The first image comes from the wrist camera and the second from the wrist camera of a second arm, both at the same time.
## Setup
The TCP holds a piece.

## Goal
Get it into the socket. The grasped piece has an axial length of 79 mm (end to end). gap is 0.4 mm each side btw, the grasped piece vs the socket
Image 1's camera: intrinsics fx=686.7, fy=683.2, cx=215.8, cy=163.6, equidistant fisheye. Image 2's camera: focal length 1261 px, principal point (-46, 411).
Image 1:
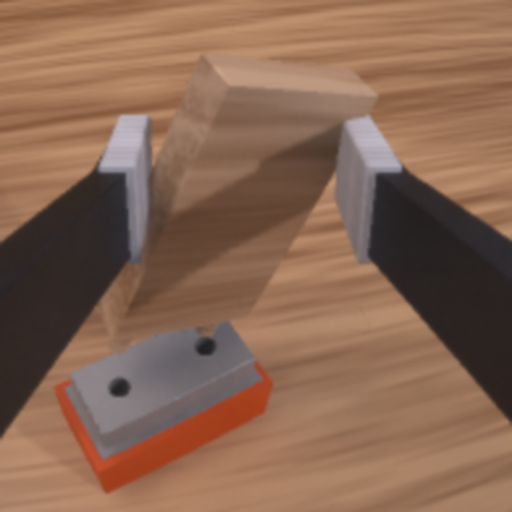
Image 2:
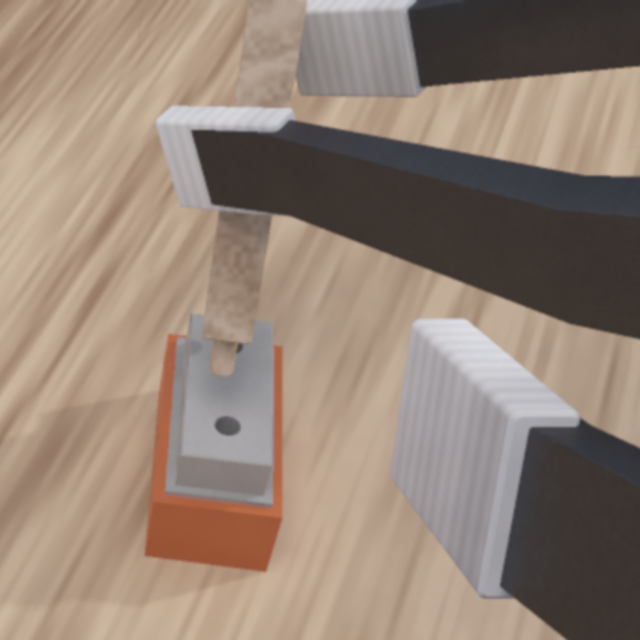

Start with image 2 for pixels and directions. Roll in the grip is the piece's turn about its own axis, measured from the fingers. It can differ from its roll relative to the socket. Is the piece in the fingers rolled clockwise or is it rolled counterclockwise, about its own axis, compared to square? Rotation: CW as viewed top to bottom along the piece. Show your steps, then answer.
Across its bottom, its midline runs from (211, 348) to (233, 351)
Square in the fingers, that would run from (213, 346) to (232, 353)
So it's rolled about 31° counterclockwise
Answer: counterclockwise
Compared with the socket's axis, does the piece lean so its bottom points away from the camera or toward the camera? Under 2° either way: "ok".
toward
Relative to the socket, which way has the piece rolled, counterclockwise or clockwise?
clockwise
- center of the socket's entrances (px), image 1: (163, 366)
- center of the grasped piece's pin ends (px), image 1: (161, 338)
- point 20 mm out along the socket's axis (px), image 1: (162, 328)
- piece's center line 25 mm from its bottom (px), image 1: (196, 272)
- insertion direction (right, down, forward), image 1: [-0.06, 0.70, 0.72]
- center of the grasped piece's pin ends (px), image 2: (222, 350)
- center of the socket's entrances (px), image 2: (229, 384)
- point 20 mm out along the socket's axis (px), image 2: (242, 321)
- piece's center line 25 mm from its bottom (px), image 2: (238, 244)
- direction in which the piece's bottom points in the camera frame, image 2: [-0.04, 0.89, 0.45]
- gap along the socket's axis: 9.5 mm
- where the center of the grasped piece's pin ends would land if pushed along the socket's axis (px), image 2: (216, 379)
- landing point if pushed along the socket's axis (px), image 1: (161, 356)
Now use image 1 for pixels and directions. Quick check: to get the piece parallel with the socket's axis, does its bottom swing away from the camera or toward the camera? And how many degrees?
11° away
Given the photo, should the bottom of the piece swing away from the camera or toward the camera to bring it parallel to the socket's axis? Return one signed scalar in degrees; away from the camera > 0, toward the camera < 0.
11
